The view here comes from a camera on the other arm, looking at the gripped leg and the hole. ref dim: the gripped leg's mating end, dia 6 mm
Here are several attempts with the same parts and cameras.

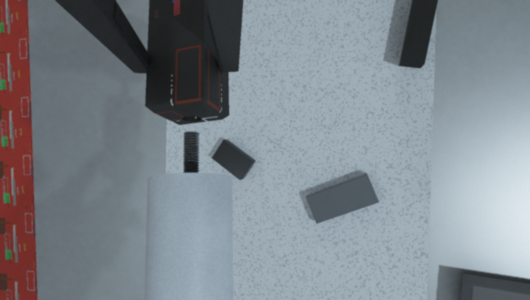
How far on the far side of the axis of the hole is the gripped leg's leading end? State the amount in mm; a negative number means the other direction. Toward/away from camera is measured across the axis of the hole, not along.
0.0
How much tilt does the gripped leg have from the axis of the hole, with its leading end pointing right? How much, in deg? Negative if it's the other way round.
0

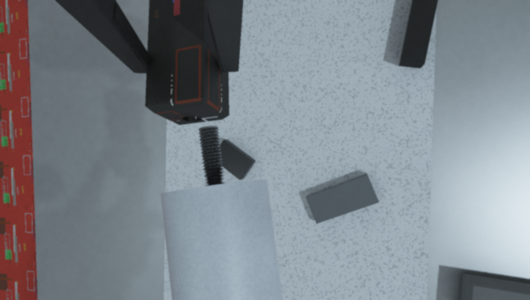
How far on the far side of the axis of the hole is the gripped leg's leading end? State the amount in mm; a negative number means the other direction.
-28.2
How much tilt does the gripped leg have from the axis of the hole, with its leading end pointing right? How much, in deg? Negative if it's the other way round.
-6

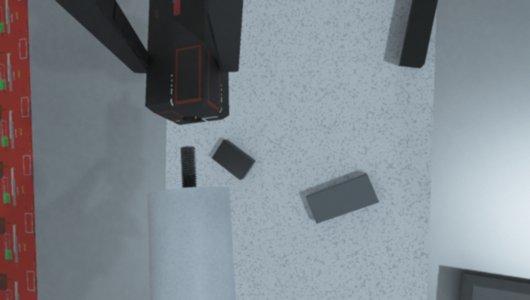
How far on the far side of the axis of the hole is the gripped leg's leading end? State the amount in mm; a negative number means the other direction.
+5.3
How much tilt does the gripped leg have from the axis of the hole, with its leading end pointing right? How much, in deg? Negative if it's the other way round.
-3

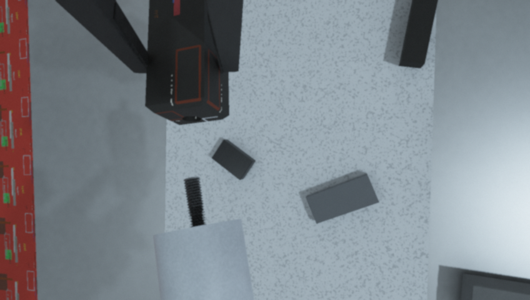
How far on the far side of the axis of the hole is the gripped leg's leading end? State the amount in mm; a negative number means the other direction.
-2.7
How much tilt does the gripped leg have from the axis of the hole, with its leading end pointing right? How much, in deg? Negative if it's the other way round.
-8

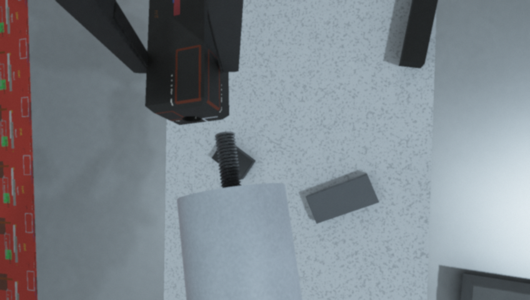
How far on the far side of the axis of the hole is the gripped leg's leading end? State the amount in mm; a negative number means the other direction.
-28.7
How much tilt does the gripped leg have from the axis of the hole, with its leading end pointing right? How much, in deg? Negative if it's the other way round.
-6

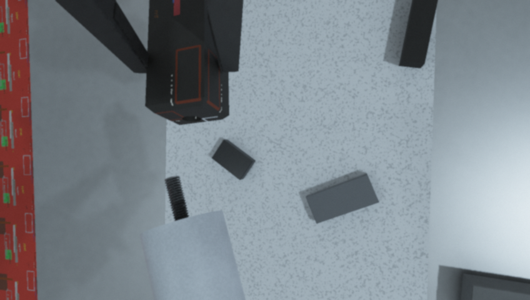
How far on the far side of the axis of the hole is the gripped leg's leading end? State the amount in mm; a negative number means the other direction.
+5.8
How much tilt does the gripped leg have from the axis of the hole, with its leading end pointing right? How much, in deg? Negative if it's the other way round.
-14

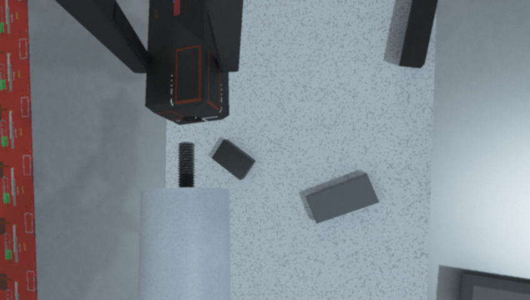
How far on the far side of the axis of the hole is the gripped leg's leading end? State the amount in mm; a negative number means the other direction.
-4.0
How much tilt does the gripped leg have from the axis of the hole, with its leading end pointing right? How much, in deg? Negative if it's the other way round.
0

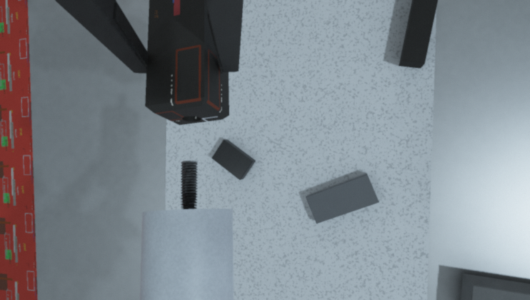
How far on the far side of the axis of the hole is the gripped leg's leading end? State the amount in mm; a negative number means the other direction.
-4.3
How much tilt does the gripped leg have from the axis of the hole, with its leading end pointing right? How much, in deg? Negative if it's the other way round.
0
